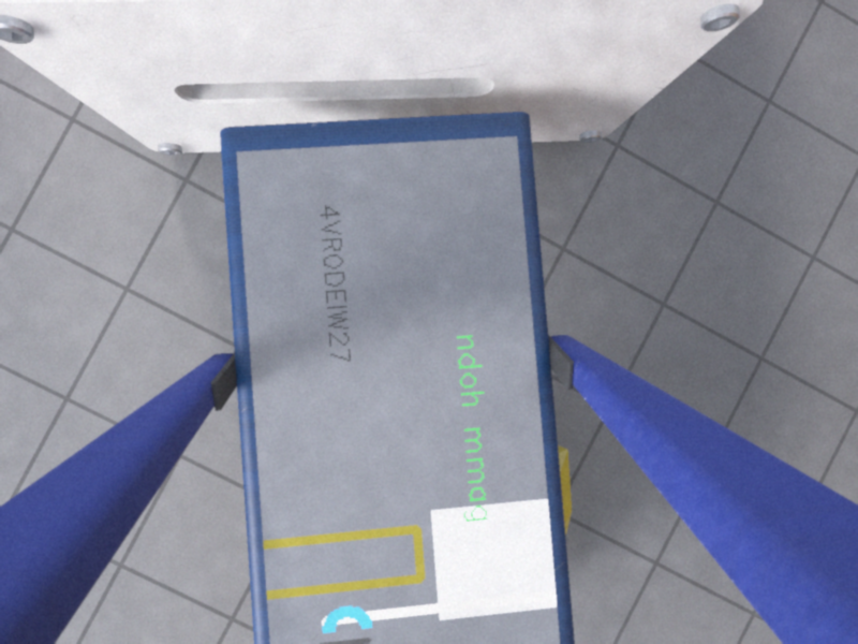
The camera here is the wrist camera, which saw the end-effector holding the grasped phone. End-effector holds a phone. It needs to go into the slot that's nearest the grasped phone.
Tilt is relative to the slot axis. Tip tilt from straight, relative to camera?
3° away from the camera.
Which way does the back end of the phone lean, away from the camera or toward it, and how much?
Toward the camera, 3 degrees.
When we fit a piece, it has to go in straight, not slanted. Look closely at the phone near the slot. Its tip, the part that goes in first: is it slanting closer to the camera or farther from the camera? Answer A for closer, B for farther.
B
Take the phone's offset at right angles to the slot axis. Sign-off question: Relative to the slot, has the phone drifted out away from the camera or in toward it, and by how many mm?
In toward the camera, 1.9 mm
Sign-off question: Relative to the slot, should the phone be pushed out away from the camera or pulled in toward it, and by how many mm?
Out away from the camera, 1.9 mm
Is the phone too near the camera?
Yes
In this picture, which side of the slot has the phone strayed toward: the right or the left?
It has strayed toward the right.
